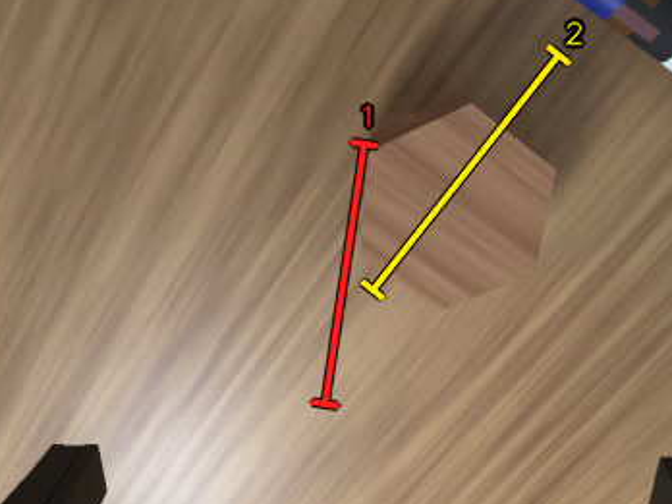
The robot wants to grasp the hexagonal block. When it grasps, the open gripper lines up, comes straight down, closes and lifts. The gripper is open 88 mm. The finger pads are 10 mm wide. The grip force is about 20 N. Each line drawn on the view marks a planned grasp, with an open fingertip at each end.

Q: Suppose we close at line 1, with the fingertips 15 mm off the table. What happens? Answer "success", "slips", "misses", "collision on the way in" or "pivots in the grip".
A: collision on the way in
